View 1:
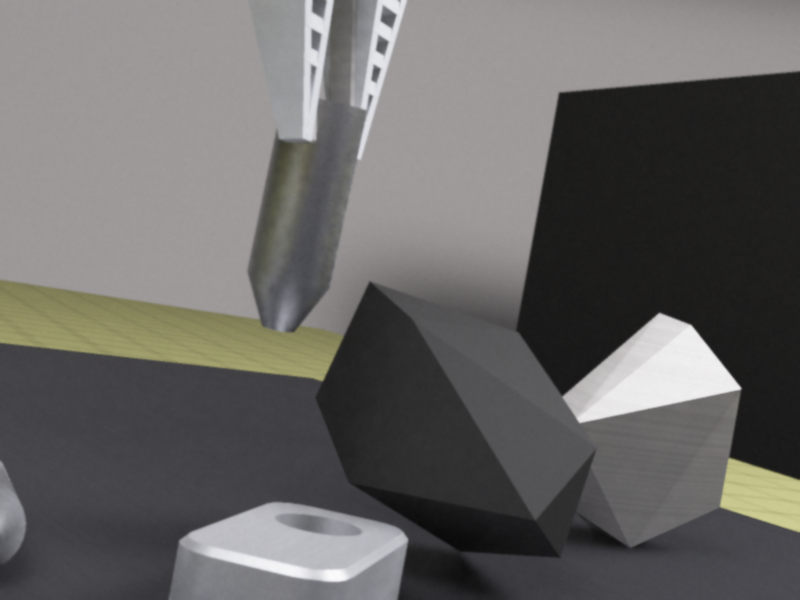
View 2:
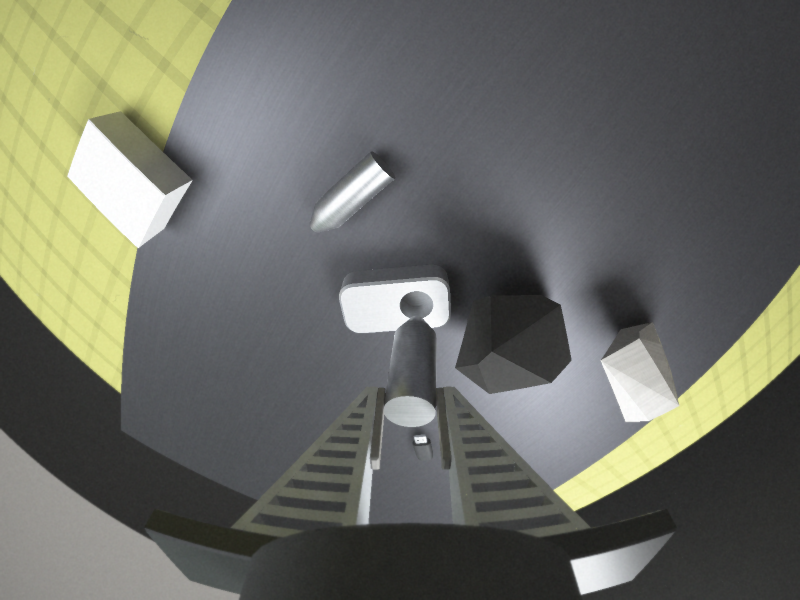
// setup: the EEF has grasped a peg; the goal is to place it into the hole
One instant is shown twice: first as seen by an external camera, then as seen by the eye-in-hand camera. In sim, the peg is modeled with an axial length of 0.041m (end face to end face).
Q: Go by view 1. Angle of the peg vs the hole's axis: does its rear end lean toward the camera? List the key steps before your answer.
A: If it were straight, the peg would be seen about 87° from end-on
It's seen about 82° from end-on
Its rear end leans 87 - 82 = 5° toward the camera, so its tip points away from the camera
Final answer: yes
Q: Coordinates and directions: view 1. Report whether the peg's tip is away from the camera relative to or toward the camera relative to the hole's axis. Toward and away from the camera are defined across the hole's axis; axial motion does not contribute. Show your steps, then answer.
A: View 1: tip at [278, 328], hole at [318, 524]
View 2: tip at [416, 322], hole at [416, 305]
Let g be the gap along the axis, d the offset away from view 1's camera, and s the offset to the right in view 1
s ≈ -13.0 mm
In view 1 it looks 32.6 mm out along the axis: 0.98 g + 0.19 d + 0.01 s = 32.6
In view 2 it looks -0.1 mm across the axis (right is positive): 0.93 d + 0.36 s = -0.1
Solving: g = 32.4 mm, d = 4.9 mm
Final answer: away
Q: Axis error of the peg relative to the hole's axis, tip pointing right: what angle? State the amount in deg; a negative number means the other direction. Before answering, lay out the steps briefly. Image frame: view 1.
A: Tip at [278, 328]
30 mm back along its center line: [313, 162]
If it were straight, that would be at [307, 161]
The difference has a component of 6.0 px right
At about 5.7 px/mm, that's 6.0 / 5.7 = 1.1 mm
Its rear end leans asin(1.1 / 30) = 2° that way, so its tip points left
Final answer: -2
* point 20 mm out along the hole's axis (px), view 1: [338, 412]
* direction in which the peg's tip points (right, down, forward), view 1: [-0.21, 0.97, 0.10]
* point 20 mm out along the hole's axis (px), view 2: [417, 331]
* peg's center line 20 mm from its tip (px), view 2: [413, 360]
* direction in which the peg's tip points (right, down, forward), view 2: [0.06, -0.57, 0.82]
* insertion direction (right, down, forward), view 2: [0.00, -0.51, 0.86]
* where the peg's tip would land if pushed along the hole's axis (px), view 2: [415, 279]
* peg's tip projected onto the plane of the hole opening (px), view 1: [246, 507]
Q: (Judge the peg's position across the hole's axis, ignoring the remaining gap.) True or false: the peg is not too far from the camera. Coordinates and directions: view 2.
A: True
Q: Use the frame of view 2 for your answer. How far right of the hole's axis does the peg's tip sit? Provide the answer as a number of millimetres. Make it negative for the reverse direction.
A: -0.1
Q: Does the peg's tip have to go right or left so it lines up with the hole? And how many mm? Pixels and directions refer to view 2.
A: right, 0.1 mm
